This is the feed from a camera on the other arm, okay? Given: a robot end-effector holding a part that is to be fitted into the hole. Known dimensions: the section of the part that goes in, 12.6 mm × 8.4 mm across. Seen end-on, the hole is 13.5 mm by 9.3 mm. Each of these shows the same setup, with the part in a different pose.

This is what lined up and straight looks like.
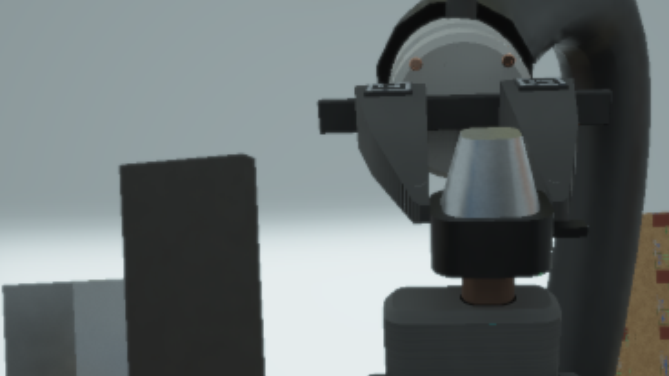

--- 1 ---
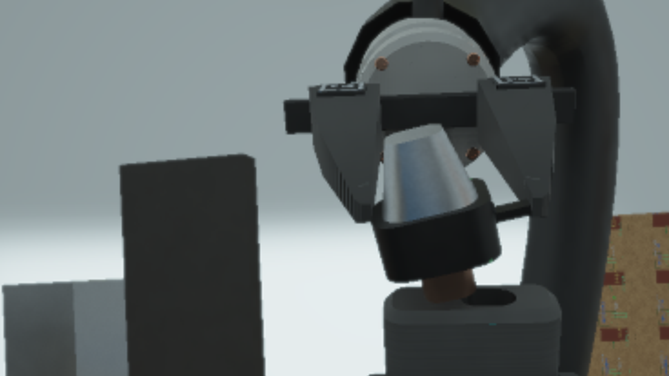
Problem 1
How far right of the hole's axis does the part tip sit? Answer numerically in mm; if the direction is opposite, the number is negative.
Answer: -8.7
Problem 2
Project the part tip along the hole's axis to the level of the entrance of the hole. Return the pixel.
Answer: (451,298)
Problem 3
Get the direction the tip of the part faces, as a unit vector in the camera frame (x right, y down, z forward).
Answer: [0.25, 0.90, 0.35]

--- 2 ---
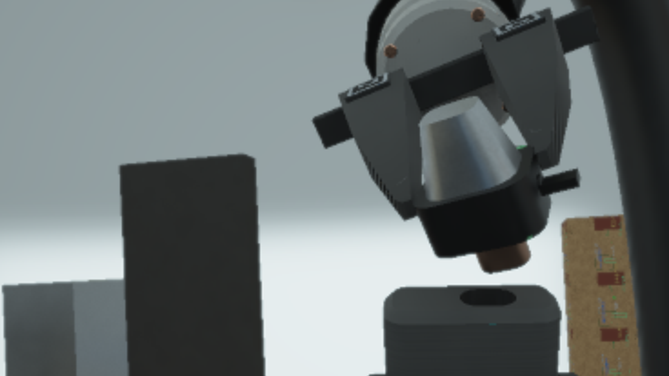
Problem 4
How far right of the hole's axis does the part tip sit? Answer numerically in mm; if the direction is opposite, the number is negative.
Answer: +4.2
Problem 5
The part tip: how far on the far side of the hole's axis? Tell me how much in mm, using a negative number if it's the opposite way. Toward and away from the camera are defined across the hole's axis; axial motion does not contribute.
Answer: +3.2
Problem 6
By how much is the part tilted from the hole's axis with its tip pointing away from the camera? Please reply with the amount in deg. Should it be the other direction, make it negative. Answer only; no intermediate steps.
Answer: +5
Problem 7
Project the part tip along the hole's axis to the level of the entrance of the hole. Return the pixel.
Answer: (505,292)
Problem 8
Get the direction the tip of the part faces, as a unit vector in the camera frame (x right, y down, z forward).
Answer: [0.38, 0.84, 0.38]

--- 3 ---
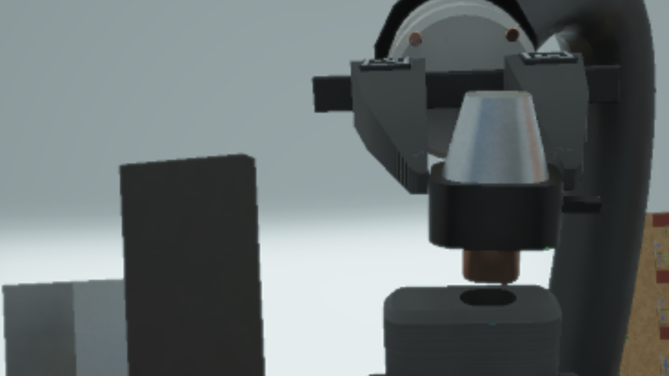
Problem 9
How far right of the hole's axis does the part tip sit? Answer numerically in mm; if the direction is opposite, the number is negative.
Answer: +0.5
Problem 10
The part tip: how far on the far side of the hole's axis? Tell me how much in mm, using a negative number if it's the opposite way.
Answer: -10.3
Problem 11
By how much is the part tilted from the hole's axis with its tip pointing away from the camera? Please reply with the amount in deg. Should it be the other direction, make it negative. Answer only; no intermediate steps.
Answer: -3
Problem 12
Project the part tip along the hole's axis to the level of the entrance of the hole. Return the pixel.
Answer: (489,317)
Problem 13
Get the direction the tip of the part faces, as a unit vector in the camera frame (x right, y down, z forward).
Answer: [0.01, 0.94, 0.33]

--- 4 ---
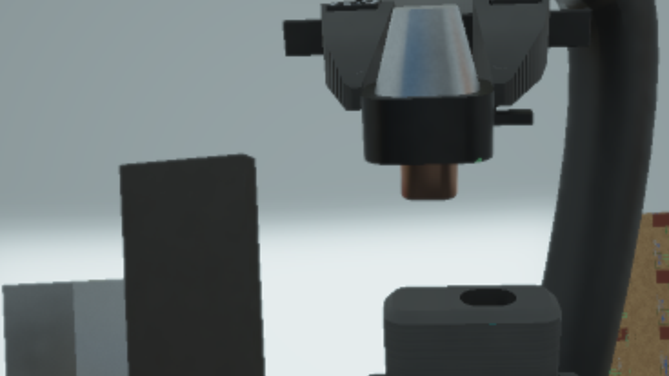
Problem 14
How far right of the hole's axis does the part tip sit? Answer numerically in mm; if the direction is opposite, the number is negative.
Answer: -13.4
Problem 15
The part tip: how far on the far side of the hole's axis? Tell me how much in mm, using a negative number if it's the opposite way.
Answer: -3.4
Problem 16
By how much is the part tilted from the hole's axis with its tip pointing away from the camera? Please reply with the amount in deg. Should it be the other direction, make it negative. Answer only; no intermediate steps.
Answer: 0
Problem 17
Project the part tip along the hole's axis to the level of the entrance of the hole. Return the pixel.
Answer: (431,303)
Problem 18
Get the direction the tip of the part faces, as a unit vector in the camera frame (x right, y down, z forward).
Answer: [0.04, 0.93, 0.38]

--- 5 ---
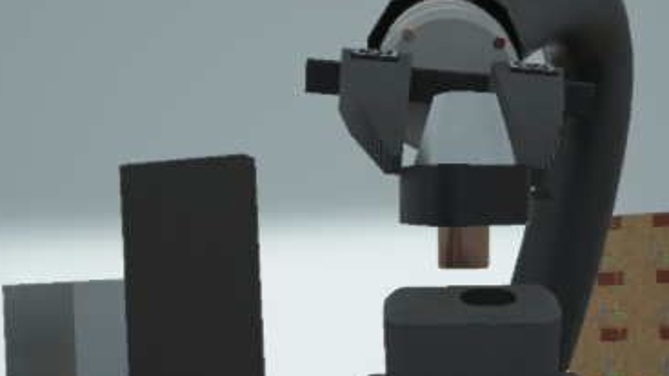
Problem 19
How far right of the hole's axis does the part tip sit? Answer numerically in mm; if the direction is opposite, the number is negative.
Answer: -5.8
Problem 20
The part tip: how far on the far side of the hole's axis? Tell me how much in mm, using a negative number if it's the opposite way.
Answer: -1.9
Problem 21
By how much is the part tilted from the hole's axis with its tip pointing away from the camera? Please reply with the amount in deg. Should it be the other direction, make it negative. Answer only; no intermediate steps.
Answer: -18
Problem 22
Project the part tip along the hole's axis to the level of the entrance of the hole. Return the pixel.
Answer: (463,300)
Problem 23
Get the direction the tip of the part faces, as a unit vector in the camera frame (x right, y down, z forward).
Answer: [0.00, 1.00, 0.08]

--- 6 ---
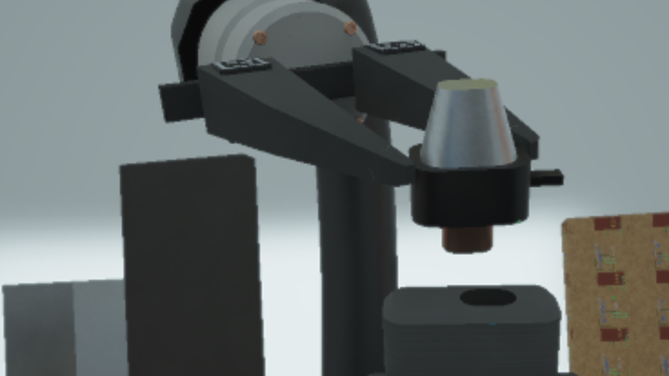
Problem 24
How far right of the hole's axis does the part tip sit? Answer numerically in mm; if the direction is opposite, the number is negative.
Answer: -5.0
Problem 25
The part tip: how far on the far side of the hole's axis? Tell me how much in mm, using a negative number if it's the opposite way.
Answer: +7.3
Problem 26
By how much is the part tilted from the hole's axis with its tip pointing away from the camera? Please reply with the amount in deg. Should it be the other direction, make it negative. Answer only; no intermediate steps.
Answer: +2
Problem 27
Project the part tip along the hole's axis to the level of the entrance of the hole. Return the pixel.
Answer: (467,284)
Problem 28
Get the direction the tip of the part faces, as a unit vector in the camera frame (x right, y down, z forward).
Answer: [0.05, 0.91, 0.41]

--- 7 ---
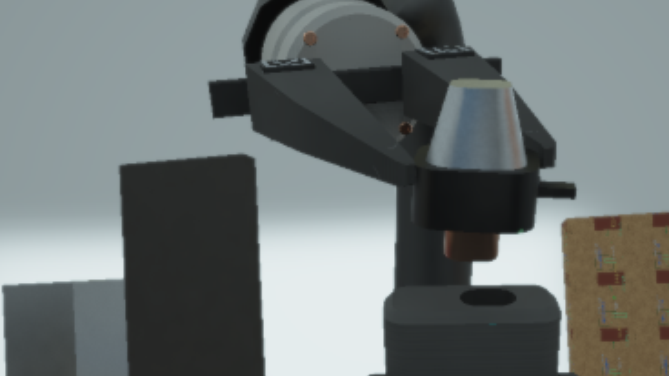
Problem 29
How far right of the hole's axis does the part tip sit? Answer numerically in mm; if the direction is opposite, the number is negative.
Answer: -4.1
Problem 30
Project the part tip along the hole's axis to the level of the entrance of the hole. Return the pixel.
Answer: (470,297)
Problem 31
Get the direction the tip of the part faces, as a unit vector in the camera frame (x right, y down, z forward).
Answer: [0.00, 0.92, 0.38]
